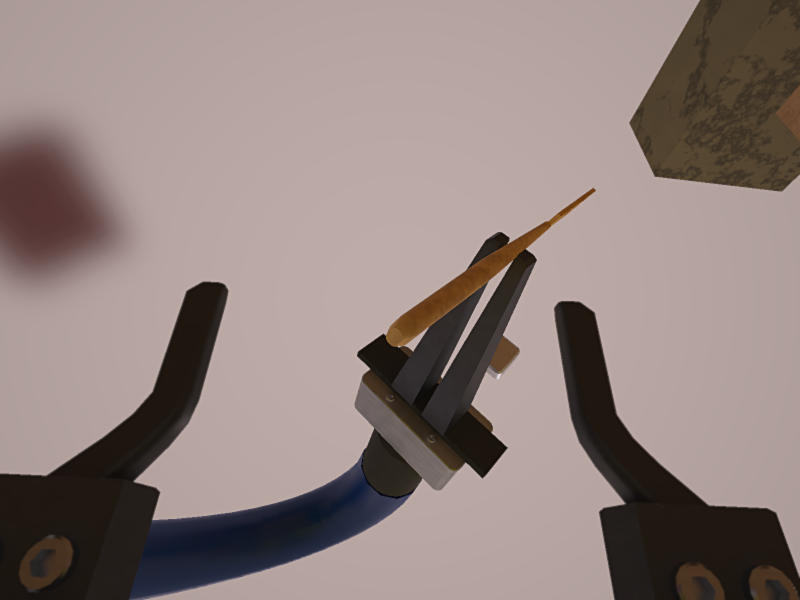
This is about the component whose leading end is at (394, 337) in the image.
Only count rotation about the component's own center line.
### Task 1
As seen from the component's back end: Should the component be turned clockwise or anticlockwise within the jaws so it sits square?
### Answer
clockwise
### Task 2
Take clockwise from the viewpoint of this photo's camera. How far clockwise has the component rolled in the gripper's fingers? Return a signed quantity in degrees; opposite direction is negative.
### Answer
17
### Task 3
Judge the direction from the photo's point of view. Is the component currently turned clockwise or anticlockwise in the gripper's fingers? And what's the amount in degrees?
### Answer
17 deg clockwise
